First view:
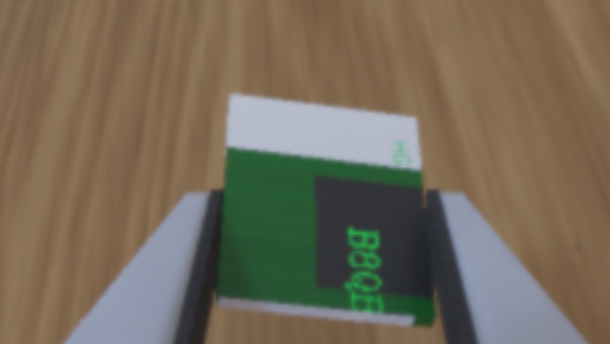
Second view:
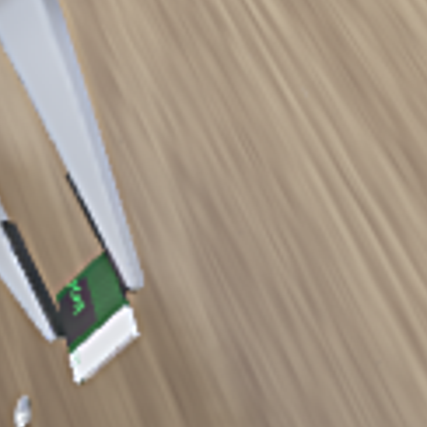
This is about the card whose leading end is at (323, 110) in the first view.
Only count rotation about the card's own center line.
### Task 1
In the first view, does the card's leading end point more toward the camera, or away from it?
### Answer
away

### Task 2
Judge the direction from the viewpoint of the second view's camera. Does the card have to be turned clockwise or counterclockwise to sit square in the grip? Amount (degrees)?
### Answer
10° clockwise
